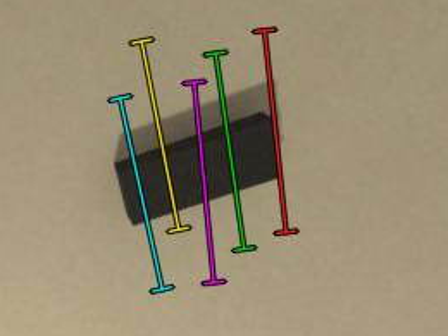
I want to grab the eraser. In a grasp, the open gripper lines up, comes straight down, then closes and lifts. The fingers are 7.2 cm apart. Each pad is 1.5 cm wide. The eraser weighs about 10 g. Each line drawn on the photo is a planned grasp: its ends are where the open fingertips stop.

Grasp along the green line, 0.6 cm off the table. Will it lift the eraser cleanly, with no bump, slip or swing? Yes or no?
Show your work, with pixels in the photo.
Open fingertips: [215, 53] and [244, 249]
Way in: clear.
The fingers overlap it by 0.5 cm from their tips.
Width at the pads: 2.0 cm
Once gripped, the pads press on it head-on.
Weight: about 10 g
Center of mass: [195, 170], 1.2 cm horizontally from the middle of where it's gripped
The pads can hold that.
Answer: Yes
